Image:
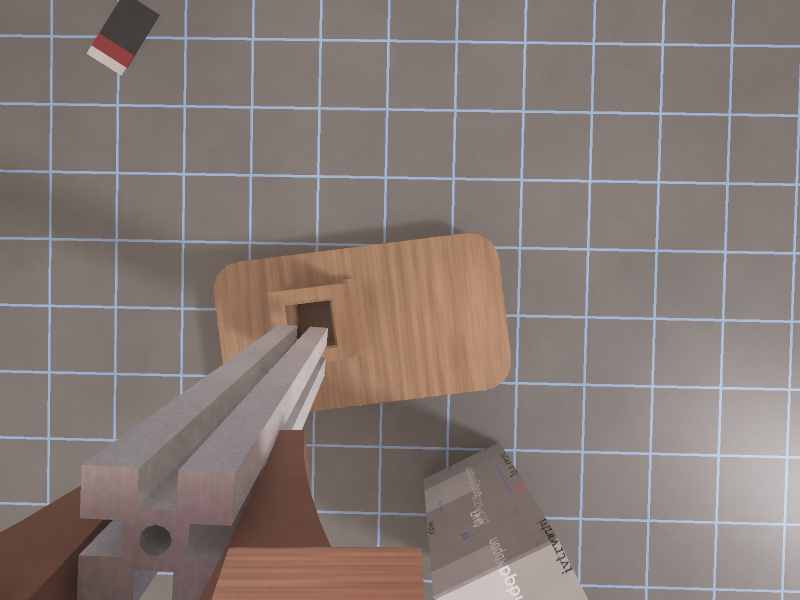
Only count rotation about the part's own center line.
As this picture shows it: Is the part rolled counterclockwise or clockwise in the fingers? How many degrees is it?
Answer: 5 deg clockwise

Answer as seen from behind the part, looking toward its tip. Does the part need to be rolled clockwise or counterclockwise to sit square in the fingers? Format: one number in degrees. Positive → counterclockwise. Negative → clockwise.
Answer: 5

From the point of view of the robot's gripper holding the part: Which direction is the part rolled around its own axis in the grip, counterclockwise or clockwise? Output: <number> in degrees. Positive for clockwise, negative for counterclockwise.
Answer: 5
